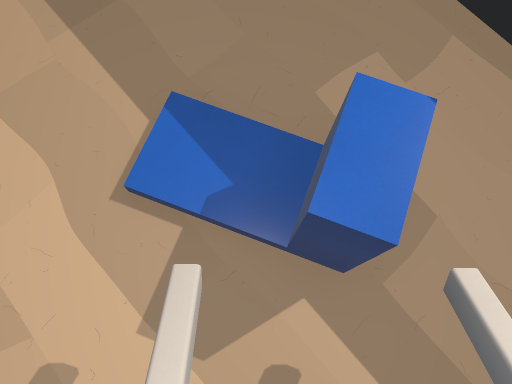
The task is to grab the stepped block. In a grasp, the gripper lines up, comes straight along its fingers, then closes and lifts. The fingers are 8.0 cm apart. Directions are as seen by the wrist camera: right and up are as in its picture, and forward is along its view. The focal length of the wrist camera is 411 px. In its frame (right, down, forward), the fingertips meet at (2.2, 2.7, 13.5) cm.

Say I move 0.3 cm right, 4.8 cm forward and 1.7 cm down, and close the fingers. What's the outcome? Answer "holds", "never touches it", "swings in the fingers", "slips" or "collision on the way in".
never touches it

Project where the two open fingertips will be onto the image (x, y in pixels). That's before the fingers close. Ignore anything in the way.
(223, 289) and (401, 291)

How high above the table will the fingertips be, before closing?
1.0 cm

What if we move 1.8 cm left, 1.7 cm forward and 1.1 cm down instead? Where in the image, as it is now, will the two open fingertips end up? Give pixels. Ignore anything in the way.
(157, 295) and (374, 297)

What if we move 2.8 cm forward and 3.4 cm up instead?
(211, 171) and (412, 176)

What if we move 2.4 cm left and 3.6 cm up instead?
(129, 163) and (372, 168)

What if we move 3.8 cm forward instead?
(213, 255) and (403, 258)

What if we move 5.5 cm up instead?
(202, 104) and (444, 110)

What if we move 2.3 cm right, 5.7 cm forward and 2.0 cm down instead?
(268, 291) and (438, 293)

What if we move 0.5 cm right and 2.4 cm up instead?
(218, 199) and (460, 203)
